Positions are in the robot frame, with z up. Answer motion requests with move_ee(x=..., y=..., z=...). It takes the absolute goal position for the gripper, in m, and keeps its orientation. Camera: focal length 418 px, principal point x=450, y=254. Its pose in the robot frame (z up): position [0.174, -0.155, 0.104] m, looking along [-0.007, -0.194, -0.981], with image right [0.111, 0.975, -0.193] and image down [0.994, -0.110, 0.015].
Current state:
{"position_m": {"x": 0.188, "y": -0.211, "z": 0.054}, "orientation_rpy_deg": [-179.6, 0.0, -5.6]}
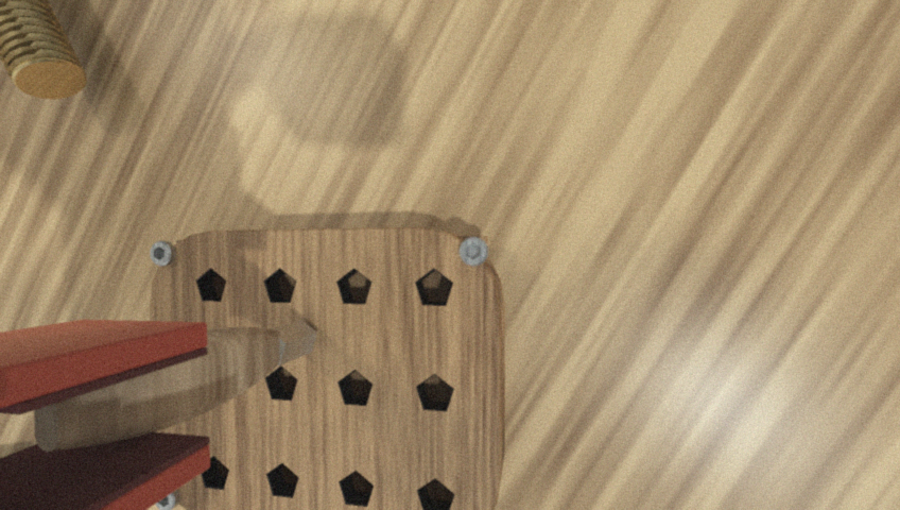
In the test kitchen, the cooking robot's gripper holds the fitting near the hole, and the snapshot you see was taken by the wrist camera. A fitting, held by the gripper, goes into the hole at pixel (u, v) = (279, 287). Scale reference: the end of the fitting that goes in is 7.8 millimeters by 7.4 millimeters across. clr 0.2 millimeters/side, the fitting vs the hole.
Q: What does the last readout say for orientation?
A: [-179.6, 0.0, -5.6]
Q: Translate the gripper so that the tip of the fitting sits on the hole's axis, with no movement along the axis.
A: move_ee(x=0.176, y=-0.216, z=0.054)
